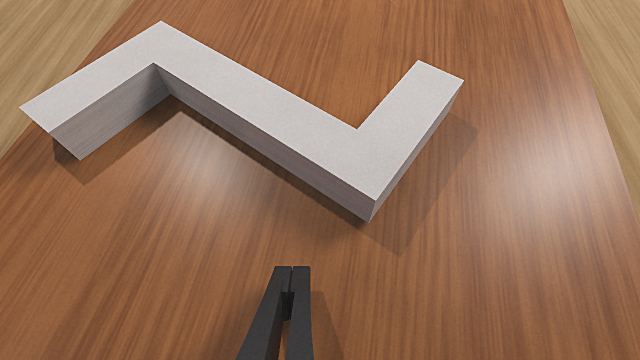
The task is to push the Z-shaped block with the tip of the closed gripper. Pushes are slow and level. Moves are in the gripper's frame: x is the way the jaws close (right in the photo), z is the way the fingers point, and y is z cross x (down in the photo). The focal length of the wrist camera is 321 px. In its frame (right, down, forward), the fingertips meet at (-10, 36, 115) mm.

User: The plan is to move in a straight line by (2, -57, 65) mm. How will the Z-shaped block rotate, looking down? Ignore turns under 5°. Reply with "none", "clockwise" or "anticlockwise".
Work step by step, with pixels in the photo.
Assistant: The push goes from (292, 279) to (305, 101).
In the photo, it goes mostly up.
The center of mass is at (251, 109). Projected to the push's height, it's at (253, 117).
The push's line passes right of the center of mass.
Pushing up, right of the center of mass, turns it counterclockwise.
Answer: anticlockwise
